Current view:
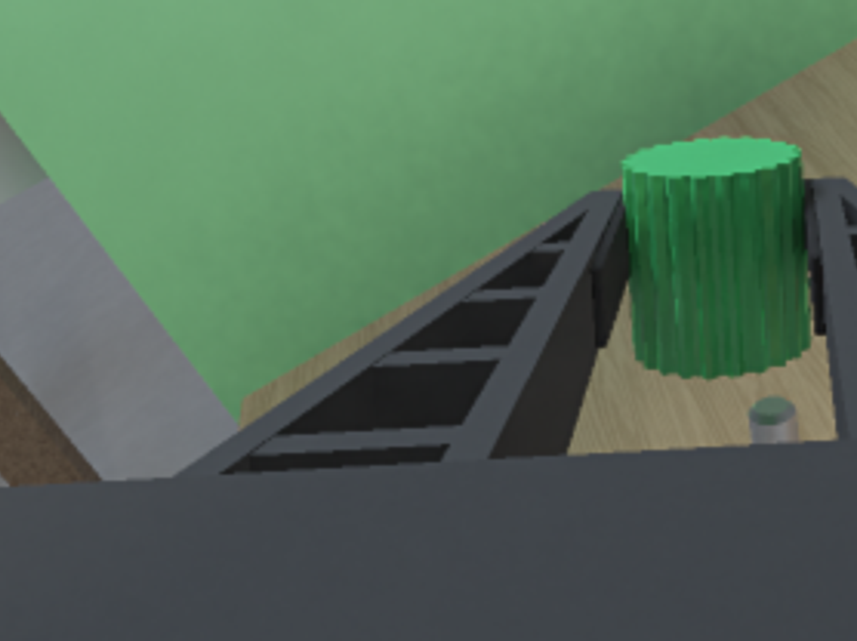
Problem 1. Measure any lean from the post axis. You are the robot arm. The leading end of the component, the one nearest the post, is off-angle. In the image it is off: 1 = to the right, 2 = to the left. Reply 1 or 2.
2
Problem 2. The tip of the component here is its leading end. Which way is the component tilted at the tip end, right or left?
Left
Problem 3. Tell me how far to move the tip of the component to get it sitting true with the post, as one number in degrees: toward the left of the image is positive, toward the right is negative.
-4°
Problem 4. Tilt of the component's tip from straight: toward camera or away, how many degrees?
Toward, 9°
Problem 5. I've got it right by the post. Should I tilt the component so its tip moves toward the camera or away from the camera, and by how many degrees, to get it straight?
Tip away from the camera, 9°
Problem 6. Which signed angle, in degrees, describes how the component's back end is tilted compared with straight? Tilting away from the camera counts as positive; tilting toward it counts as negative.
+9°
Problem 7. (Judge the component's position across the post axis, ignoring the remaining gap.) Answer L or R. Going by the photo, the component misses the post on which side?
L
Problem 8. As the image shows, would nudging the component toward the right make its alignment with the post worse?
No
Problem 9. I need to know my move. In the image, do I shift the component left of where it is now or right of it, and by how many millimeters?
Right of it, 5.1 mm
